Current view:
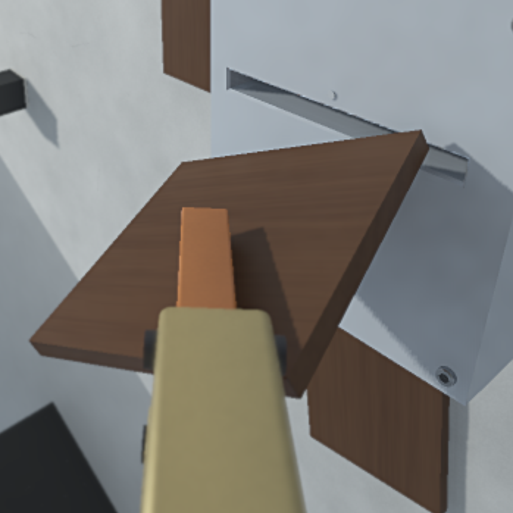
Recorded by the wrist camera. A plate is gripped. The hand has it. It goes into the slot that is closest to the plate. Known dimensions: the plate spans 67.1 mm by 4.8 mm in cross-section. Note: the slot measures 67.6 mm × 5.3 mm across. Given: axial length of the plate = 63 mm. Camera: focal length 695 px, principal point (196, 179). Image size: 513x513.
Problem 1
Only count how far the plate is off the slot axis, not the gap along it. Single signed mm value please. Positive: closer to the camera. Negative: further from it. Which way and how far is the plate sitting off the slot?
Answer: -8.5
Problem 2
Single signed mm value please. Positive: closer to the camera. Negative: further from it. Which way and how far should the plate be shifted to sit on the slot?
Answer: 8.5
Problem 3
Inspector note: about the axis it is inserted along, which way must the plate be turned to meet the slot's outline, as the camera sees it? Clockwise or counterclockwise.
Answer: clockwise
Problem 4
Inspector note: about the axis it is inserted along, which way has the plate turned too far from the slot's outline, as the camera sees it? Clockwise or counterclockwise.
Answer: counterclockwise
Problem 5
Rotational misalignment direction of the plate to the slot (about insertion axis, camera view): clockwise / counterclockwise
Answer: counterclockwise
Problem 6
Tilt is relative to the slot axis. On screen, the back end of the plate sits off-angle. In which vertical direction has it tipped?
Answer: Down
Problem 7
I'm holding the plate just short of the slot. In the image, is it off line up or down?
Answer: down
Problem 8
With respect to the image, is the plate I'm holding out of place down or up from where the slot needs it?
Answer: down
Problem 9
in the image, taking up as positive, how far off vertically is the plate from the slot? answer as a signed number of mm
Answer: -3.8 mm
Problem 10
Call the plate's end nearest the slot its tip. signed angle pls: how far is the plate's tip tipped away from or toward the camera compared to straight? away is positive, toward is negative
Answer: +5.0°
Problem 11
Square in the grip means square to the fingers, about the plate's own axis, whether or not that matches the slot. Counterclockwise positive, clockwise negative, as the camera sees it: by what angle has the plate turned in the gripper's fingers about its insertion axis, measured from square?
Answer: 25.6°
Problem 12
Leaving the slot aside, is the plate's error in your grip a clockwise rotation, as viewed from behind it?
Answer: No
